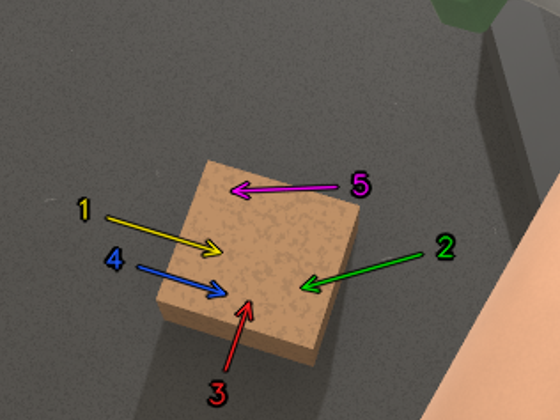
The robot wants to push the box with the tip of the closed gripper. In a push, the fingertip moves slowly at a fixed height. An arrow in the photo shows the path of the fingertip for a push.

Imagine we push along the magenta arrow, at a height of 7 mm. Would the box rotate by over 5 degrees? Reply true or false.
true
